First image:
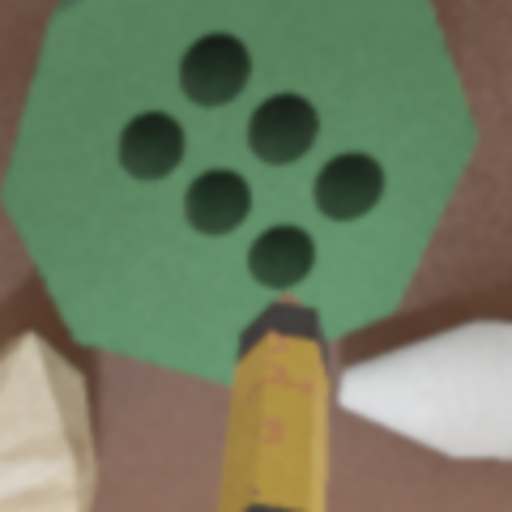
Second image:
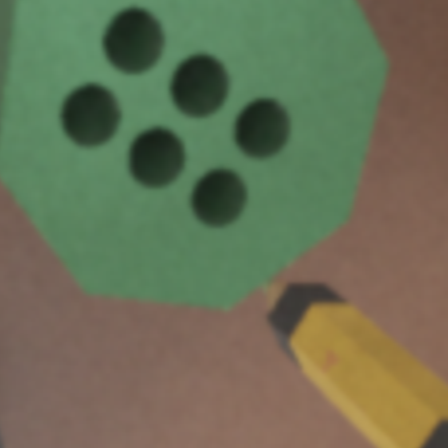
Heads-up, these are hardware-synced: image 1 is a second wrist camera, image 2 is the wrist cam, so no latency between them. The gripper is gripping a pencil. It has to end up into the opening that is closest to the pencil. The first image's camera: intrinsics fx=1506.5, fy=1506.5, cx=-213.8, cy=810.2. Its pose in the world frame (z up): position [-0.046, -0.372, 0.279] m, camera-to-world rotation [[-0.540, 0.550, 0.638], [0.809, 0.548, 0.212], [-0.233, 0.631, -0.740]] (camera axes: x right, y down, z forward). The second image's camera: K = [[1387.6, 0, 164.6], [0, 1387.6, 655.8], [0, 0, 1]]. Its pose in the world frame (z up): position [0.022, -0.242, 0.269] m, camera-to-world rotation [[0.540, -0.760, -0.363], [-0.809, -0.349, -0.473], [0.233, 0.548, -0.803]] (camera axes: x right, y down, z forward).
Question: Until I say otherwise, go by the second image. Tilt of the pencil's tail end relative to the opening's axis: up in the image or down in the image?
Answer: Up
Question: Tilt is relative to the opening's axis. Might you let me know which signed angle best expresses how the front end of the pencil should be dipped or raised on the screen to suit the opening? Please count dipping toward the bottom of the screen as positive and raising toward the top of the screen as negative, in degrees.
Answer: -2°
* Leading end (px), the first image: (287, 294)
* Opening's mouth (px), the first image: (282, 129)
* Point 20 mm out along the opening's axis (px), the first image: (284, 173)
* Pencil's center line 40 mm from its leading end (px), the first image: (274, 462)
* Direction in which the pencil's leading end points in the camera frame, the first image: [0.27, -0.65, 0.71]
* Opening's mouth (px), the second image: (156, 158)
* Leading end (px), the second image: (268, 285)
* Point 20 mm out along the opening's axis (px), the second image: (185, 191)
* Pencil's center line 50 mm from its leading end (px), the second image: (431, 434)
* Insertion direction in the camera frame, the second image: [-0.23, -0.55, 0.80]
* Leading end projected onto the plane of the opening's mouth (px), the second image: (157, 157)
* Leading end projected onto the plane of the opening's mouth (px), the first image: (281, 129)
